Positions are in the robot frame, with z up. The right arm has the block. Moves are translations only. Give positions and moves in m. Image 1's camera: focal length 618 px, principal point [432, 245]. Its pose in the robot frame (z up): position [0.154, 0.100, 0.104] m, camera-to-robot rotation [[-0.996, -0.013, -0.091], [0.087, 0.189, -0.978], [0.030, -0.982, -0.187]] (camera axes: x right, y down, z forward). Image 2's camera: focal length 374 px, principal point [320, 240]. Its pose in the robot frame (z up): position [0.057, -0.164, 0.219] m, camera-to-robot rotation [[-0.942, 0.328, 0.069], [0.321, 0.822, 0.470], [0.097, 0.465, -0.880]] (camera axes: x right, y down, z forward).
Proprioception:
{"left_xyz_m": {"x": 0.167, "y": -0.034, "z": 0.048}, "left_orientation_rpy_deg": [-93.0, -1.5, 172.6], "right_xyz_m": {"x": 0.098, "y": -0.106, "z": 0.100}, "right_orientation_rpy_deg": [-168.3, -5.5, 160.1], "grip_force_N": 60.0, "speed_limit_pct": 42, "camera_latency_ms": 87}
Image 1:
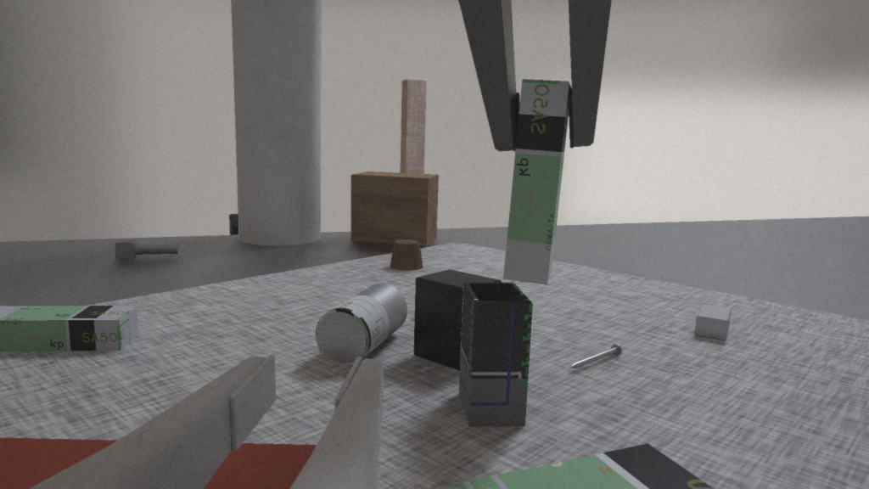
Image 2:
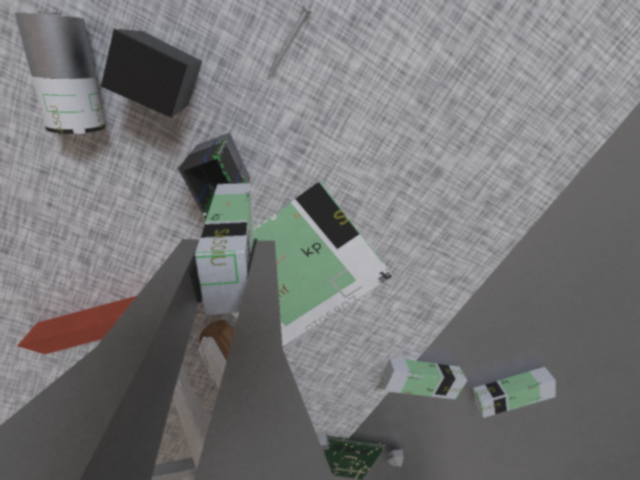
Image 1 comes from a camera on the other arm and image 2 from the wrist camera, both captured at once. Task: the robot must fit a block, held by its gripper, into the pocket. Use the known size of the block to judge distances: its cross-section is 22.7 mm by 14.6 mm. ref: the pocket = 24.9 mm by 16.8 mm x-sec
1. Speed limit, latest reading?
42%

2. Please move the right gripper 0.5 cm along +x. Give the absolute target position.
{"x": 0.103, "y": -0.106, "z": 0.100}
